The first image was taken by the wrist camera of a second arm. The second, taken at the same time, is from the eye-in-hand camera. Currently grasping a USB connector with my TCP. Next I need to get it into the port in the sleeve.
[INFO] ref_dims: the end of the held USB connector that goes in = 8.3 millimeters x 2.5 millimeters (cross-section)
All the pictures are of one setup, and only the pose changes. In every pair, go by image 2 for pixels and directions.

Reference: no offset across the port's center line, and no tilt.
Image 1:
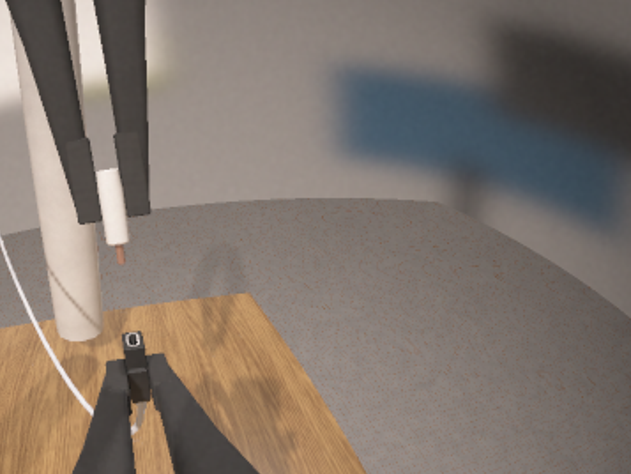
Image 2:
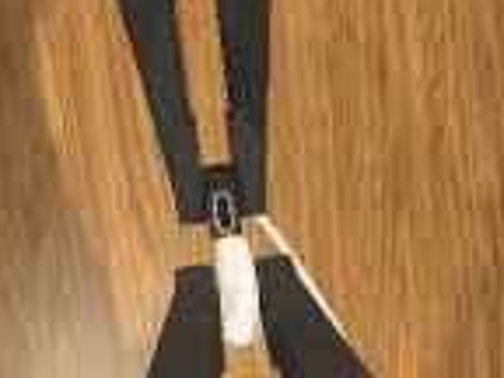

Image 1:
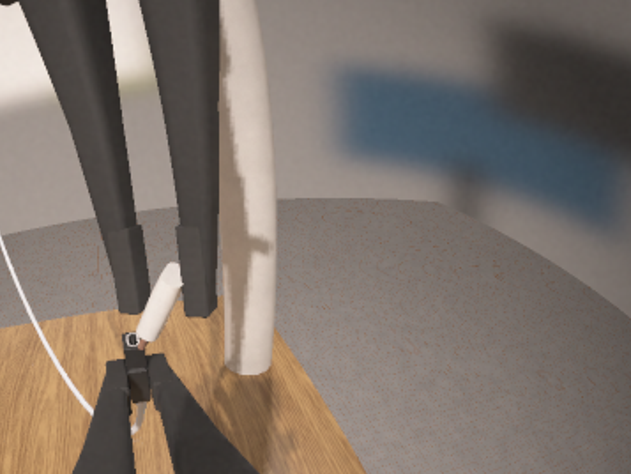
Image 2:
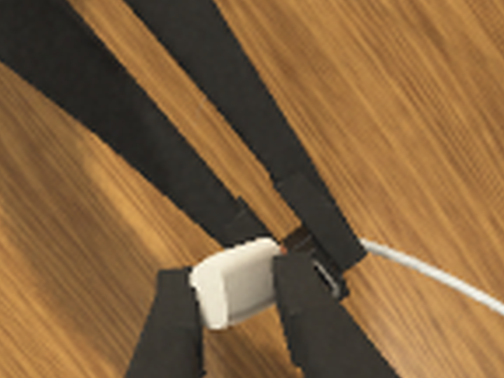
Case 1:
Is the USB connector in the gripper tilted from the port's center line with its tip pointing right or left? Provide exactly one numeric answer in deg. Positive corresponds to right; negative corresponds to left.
28

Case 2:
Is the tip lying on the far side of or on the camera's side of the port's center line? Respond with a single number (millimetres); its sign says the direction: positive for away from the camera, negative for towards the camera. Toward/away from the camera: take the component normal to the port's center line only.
-6.6

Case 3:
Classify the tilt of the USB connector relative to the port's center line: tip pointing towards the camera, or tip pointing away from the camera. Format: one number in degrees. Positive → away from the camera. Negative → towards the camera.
14

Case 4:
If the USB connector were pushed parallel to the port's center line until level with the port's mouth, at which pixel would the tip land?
(283, 260)

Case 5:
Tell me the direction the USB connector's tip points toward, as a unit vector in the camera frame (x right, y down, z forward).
[0.54, -0.25, 0.80]

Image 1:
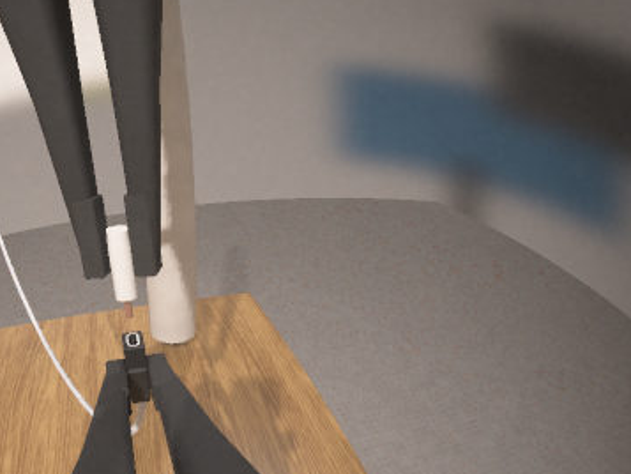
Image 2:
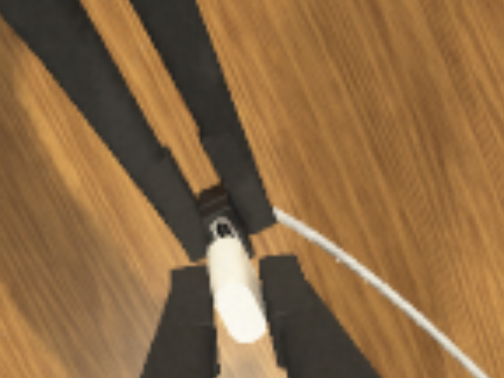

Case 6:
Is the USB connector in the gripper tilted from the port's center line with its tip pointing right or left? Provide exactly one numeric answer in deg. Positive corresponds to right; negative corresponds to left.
0

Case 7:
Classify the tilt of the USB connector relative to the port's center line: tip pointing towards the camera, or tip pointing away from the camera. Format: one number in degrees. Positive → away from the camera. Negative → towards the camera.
0

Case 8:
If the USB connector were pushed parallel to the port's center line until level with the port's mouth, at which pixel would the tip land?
(227, 239)

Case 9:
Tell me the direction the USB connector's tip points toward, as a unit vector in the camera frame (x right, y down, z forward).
[-0.02, -0.42, 0.91]

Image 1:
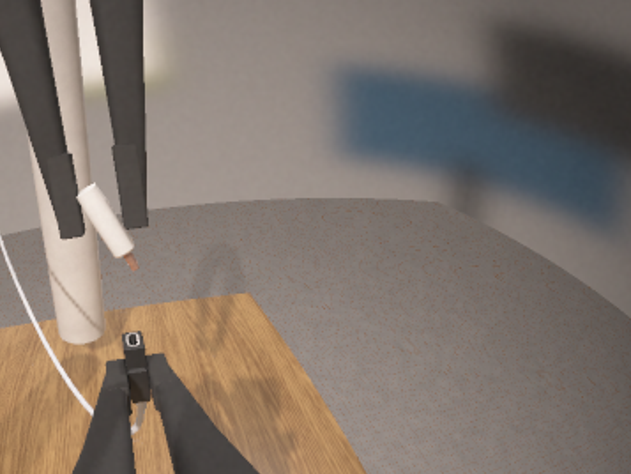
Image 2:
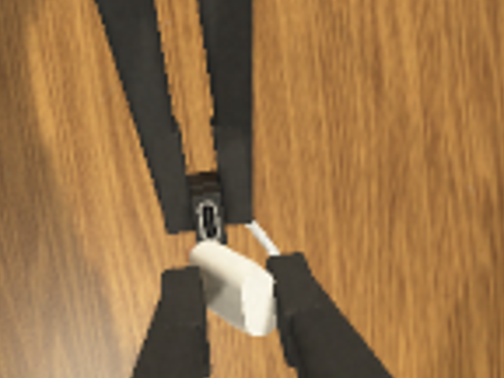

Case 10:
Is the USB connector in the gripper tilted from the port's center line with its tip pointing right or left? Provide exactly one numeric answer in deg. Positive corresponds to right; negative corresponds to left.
-23

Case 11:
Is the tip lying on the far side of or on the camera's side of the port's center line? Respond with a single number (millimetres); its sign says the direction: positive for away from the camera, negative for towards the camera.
0.3

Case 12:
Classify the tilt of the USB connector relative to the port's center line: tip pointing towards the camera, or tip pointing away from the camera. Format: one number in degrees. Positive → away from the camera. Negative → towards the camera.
4

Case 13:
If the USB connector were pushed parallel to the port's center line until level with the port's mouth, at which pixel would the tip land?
(191, 224)

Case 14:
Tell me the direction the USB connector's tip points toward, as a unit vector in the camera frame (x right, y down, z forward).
[-0.39, -0.30, 0.87]
